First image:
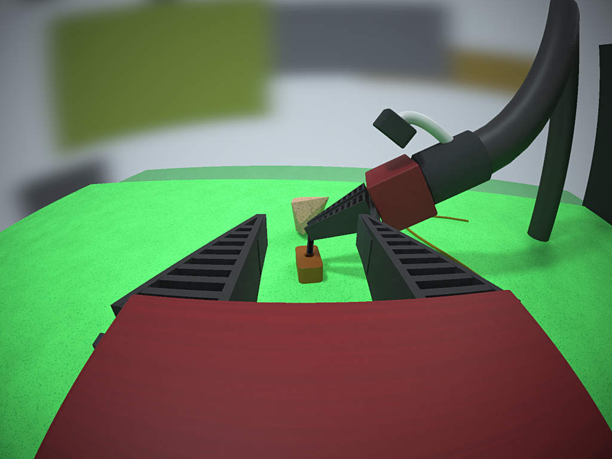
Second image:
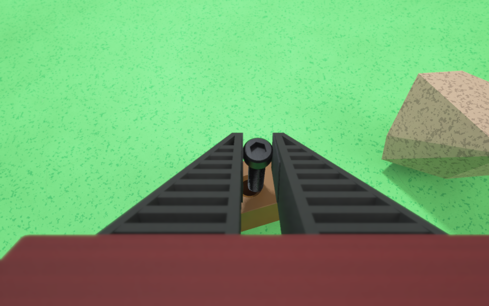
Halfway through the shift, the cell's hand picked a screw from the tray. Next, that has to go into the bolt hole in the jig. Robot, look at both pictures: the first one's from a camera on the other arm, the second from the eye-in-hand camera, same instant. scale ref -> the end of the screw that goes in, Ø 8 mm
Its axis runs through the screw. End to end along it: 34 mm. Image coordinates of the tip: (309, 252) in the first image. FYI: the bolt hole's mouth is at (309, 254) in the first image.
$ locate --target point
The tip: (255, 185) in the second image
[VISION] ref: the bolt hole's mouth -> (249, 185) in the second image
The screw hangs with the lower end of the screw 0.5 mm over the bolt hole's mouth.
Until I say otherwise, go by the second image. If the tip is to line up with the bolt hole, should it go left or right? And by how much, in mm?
3 mm left

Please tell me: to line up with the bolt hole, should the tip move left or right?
left

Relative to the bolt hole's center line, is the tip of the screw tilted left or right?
left

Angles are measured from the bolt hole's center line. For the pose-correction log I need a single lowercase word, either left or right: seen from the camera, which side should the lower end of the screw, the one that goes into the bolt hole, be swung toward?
right

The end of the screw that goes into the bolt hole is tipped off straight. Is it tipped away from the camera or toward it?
away
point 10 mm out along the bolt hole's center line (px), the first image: (309, 247)
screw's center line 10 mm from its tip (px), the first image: (310, 245)
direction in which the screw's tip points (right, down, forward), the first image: [-0.06, 0.91, 0.41]
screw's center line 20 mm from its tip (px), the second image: (256, 166)
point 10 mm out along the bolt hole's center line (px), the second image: (248, 175)
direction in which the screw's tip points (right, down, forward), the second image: [0.00, 0.52, 0.86]
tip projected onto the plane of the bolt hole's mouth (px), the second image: (255, 185)
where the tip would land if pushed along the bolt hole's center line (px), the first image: (309, 253)
